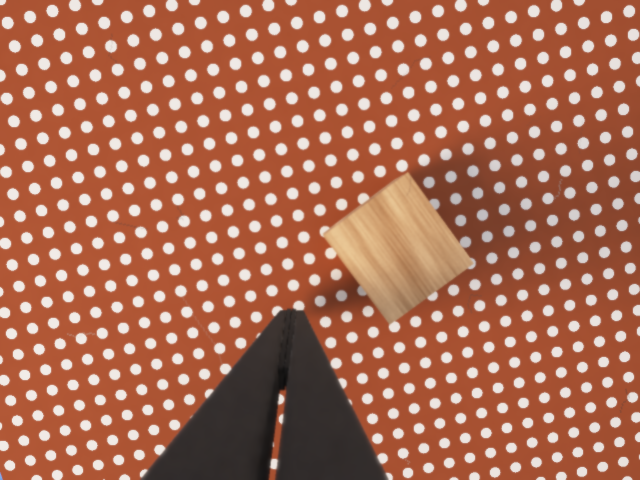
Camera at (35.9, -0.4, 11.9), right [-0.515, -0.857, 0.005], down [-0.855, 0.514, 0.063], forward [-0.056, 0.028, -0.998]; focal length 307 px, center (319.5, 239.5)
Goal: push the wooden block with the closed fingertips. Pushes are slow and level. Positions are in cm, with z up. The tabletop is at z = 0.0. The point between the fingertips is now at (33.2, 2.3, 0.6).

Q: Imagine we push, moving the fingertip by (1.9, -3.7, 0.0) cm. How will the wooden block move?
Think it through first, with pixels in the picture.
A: The push goes from (292, 317) to (351, 221).
In the picture, it goes mostly up.
The center of mass is at (392, 247).
The push's line passes left of the center of mass.
Pushing up, left of the center of mass, turns it clockwise.
Answer: It slides, and turns clockwise by about 35° (seen from above).

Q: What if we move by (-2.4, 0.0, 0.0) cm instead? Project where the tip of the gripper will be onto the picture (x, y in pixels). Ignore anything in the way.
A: (325, 371)
